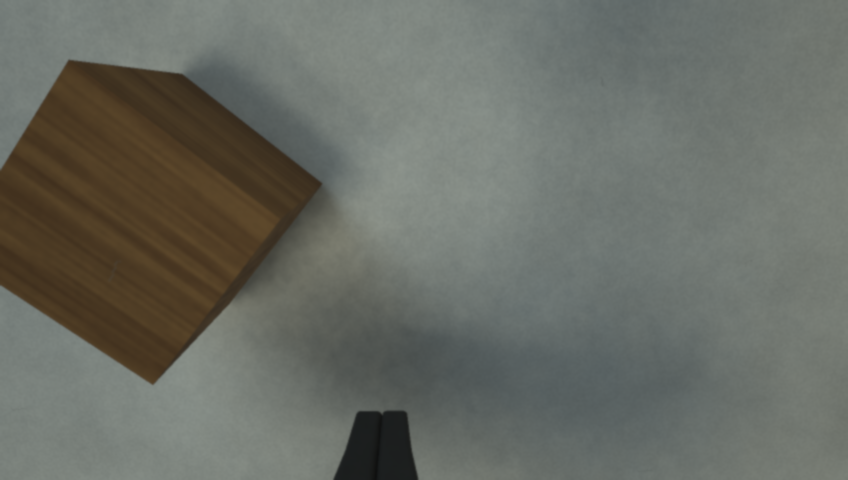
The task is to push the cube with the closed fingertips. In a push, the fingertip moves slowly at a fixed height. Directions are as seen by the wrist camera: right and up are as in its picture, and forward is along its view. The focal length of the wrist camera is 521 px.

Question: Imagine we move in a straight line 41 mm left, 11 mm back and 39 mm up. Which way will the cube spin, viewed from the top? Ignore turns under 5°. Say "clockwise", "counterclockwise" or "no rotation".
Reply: no rotation

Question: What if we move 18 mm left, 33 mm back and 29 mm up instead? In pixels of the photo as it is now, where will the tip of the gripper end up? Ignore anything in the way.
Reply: (241, 314)
